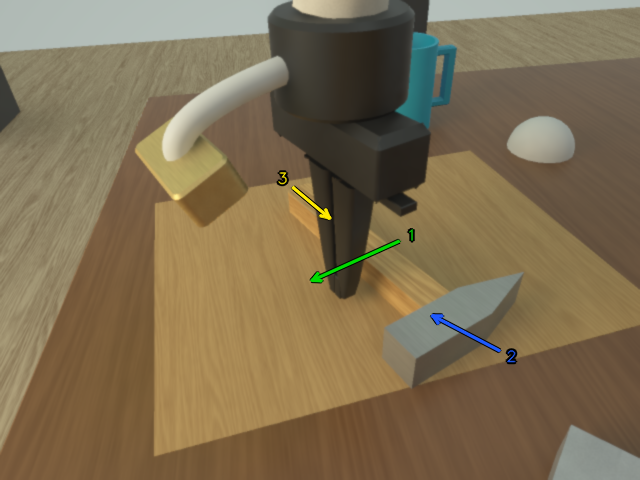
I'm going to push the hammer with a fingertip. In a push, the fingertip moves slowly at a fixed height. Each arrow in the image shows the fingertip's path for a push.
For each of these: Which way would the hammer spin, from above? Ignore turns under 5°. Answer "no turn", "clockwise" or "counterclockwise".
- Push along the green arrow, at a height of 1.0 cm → counterclockwise
